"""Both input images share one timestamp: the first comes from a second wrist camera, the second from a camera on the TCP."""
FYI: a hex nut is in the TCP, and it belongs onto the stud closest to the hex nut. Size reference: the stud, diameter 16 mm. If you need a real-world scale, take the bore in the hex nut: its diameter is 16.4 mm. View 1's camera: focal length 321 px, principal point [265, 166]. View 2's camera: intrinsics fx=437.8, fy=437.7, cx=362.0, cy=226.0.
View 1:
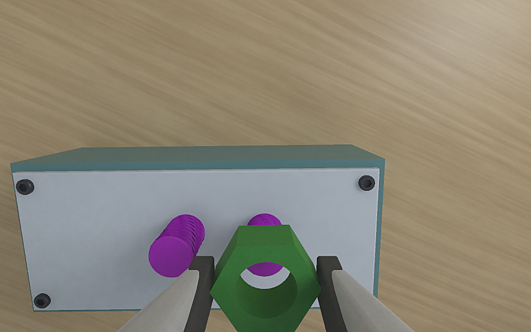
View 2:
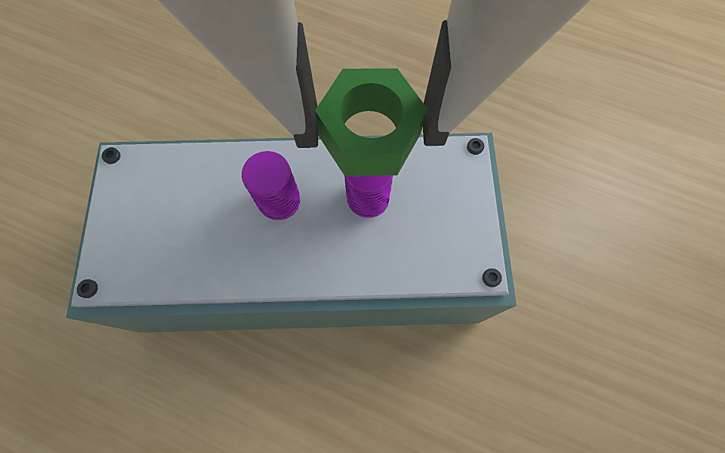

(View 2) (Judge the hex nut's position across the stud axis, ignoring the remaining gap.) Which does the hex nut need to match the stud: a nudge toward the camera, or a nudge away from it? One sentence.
It needs a nudge toward the camera.
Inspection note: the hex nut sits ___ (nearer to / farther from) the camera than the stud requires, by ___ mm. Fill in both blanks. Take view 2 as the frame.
Farther from, 4.1 mm
